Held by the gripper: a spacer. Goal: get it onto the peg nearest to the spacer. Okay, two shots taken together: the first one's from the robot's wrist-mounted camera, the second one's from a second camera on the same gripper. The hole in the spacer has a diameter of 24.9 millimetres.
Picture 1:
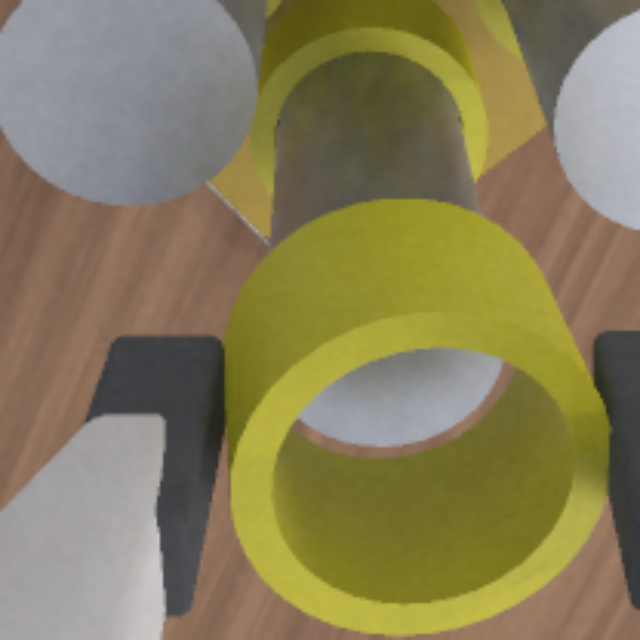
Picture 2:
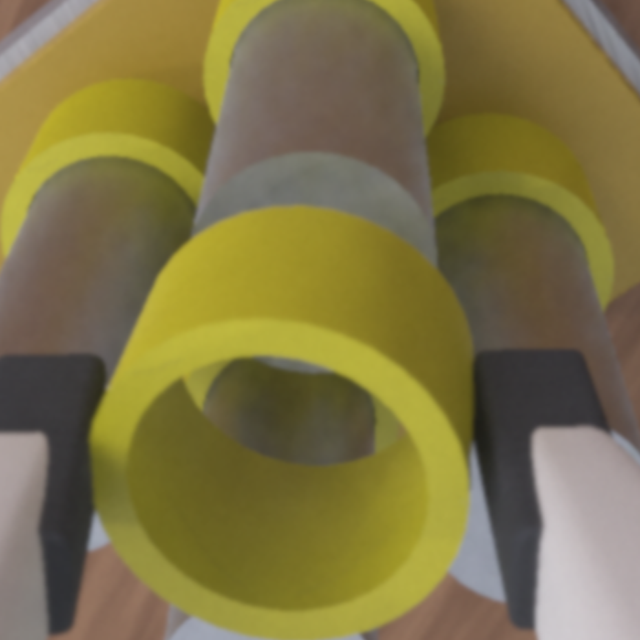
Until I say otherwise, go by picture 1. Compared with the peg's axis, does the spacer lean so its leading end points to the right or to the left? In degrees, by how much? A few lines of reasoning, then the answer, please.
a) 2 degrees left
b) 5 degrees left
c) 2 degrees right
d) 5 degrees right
Leading end at (391, 347)
10 mm back along its center line: (407, 409)
If it were straight, that would be at (396, 410)
The difference has a component of 10.5 px to the right
At about 11.46 px/mm, that's 10.5 / 11.46 = 0.9 mm
Its rear end leans asin(0.9 / 10) = 5° that way, so its leading end points to the left
=> b
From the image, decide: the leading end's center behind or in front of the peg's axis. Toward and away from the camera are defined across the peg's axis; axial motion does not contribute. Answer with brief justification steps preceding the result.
Picture 1: leading end at (391, 347), peg at (384, 344)
Picture 2: leading end at (305, 354), peg at (312, 265)
Let g be the gap along the axis, d the offset away from picture 1's camera, and s the offset to the right in picture 1
s ≈ 0.7 mm
In picture 1 it looks 0.3 mm out along the axis: 0.54 g + 0.84 d = 0.3
In picture 2 it looks 8.3 mm out along the axis: 0.48 g - 0.87 d + 0.09 s = 8.3
Solving: g = 8.2 mm, d = -4.9 mm
=> in front
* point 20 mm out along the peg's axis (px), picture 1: (393, 470)
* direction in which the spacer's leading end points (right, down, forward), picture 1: [-0.14, -0.34, 0.93]
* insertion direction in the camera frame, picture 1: [-0.05, -0.34, 0.94]
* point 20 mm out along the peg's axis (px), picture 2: (305, 380)
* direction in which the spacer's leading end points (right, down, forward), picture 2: [0.14, -0.34, 0.93]
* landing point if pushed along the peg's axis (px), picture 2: (308, 309)
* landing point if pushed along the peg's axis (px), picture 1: (388, 301)
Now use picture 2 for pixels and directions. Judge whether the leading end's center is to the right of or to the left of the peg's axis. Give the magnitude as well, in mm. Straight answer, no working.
0.1 mm left
